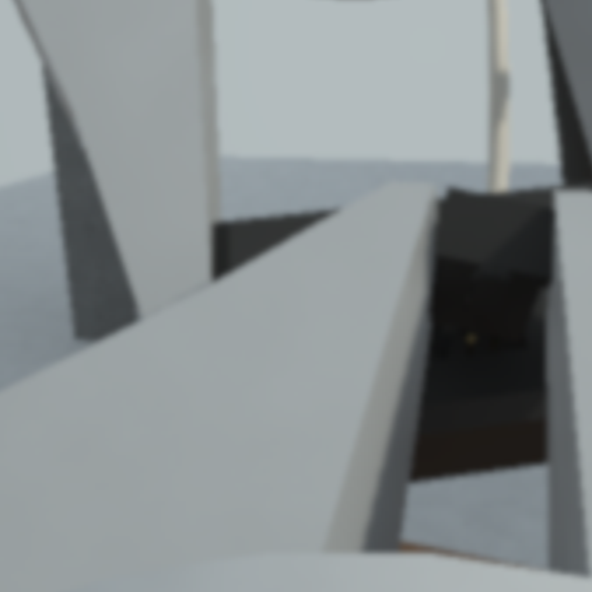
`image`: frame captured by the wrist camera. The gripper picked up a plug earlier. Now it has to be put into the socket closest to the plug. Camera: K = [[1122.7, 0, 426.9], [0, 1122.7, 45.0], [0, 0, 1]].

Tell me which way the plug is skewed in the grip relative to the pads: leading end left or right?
Left

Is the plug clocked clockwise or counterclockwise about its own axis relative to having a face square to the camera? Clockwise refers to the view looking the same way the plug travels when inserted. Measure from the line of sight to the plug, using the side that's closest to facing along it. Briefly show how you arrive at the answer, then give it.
Across its leading end, its midline runs from (429, 291) to (523, 310)
Square to the camera, that would run from (431, 285) to (521, 316)
So it's rolled about 9° counterclockwise
Answer: Counterclockwise

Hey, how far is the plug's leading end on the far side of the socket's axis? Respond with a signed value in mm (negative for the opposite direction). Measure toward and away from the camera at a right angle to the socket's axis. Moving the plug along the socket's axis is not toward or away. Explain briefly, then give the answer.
Leading end at (476, 300), socket at (473, 320)
Gap along the axis ≈ 4.5 mm
Pushed straight in, it lands at (473, 320)
Its miss has a component of 0.0 px toward the camera
Scale that way ≈ 7.53 px/mm
Offset = 0.0 / 7.53 = 0.0 mm
Answer: 0.0

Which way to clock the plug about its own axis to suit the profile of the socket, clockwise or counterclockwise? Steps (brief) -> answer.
Across its leading end, its midline runs from (429, 291) to (523, 310)
Matched to the socket, that would run from (429, 304) to (522, 297)
So it's rolled about 18° clockwise
Answer: Counterclockwise

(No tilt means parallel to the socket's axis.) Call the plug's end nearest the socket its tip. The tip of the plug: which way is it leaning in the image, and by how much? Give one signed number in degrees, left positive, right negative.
6°

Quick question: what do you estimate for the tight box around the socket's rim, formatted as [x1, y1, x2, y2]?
[421, 282, 528, 360]

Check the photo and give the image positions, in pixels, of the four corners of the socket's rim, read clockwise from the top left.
(421, 293), (513, 282), (528, 348), (432, 360)

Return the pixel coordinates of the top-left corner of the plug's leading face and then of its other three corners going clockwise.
(435, 260), (526, 279), (519, 343), (424, 323)

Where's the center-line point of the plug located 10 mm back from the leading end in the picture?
(492, 253)

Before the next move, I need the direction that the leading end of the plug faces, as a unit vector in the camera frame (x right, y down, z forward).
[-0.14, 0.68, 0.72]

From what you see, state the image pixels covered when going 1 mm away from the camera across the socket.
7.5

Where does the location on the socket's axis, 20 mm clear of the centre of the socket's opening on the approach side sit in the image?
(487, 226)

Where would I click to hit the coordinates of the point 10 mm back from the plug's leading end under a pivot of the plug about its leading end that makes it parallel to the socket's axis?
(483, 254)

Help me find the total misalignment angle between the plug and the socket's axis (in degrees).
6
